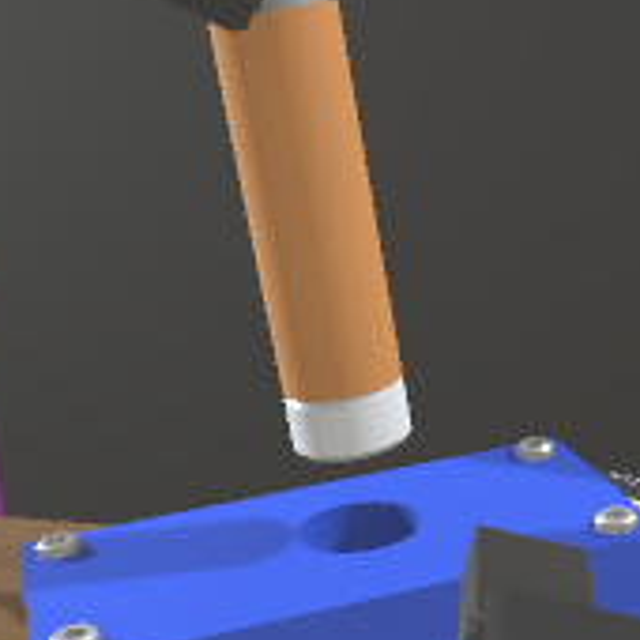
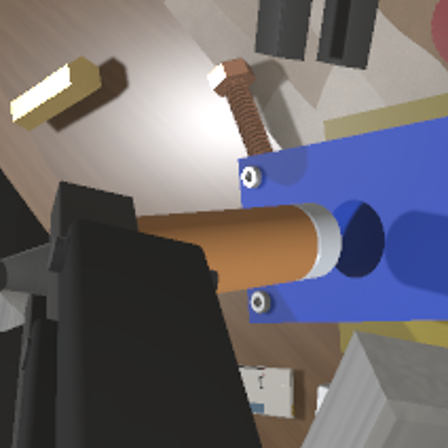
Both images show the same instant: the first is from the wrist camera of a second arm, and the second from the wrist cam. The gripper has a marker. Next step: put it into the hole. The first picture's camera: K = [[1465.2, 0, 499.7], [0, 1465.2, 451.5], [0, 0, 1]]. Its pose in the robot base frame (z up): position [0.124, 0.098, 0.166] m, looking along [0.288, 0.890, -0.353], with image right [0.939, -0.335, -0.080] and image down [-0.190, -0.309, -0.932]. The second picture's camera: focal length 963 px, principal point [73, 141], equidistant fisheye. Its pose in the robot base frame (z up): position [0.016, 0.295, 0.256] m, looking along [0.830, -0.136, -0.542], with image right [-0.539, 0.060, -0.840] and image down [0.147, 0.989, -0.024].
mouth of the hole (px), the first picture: [359, 526]
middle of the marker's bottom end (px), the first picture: [354, 443]
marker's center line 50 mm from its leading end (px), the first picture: [287, 86]
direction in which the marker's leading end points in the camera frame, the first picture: [0.14, 0.93, 0.33]
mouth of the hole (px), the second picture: [354, 239]
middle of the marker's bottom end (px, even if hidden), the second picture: [314, 239]
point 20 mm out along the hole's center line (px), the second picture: [295, 243]
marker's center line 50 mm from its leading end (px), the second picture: [146, 259]
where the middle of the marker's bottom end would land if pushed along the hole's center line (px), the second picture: [352, 237]
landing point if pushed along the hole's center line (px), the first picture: [364, 526]

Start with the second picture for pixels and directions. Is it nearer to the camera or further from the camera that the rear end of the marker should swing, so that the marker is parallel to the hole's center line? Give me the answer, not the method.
further

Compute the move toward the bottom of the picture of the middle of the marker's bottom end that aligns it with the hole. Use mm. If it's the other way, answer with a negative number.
+0.4

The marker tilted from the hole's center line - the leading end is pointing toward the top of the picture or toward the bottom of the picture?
up

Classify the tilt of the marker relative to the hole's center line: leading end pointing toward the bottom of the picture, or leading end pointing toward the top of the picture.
up
